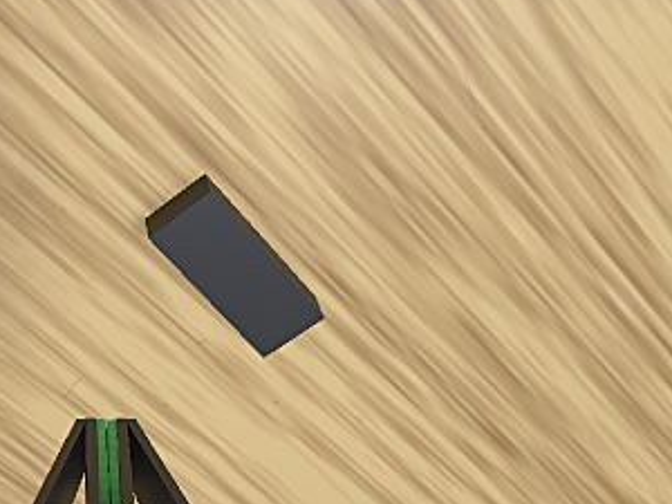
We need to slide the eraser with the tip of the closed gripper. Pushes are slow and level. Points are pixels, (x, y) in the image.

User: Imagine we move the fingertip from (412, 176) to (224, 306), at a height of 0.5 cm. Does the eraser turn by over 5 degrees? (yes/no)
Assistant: yes
